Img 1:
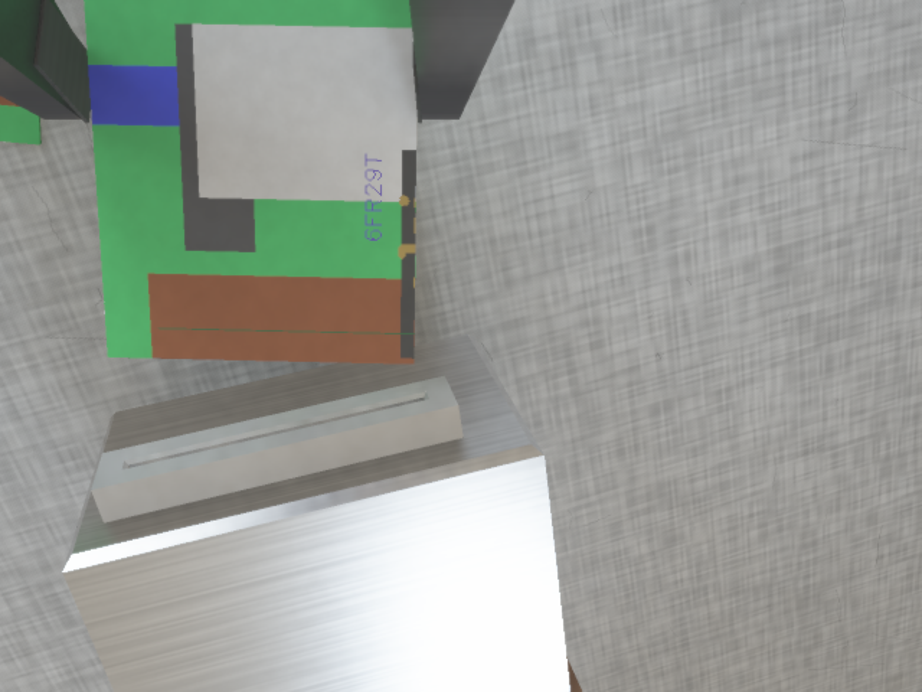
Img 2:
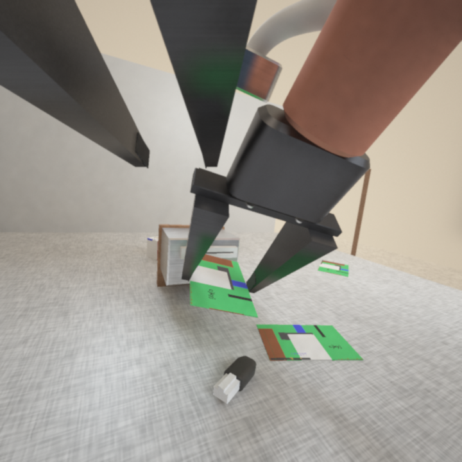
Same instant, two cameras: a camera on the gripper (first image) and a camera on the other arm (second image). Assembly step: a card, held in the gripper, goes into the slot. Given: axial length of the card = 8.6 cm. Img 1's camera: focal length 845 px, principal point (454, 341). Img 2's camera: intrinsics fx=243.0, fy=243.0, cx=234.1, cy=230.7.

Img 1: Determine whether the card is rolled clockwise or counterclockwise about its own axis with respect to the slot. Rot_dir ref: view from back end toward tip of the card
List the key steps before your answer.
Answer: Across its tip, its midline runs from (116, 357) to (406, 363)
Matched to the slot, that would run from (107, 364) to (405, 356)
So it's rolled about 12° clockwise
Final answer: Clockwise
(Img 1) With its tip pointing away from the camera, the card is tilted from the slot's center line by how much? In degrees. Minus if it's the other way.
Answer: -11
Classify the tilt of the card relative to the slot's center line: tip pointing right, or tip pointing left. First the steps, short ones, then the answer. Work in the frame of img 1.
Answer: Tip at (261, 360)
50 mm back along its center line: (252, 63)
If it were straight, that would be at (183, 67)
The difference has a component of 70.9 px right
At about 6.47 px/mm, that's 70.9 / 6.47 = 11.0 mm
Its back end leans asin(11.0 / 50) = 13° that way, so its tip points left
Final answer: Left
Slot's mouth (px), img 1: (279, 429)
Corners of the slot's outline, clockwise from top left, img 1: (131, 460), (420, 394), (421, 399), (129, 466)
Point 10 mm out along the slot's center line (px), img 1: (266, 381)
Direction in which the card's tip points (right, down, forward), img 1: [-0.02, 0.98, 0.21]
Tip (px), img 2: (214, 256)
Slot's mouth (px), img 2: (210, 253)
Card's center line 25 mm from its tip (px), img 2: (217, 268)
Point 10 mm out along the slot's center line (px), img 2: (213, 255)
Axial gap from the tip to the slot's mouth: 14.4 mm
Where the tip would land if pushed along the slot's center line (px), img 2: (210, 253)
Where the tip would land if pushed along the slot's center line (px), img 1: (279, 429)
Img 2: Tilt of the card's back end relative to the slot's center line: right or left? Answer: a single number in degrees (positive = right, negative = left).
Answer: -13
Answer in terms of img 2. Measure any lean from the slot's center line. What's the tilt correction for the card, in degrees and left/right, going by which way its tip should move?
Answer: 13° left
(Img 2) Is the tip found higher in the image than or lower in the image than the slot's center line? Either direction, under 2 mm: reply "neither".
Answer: neither
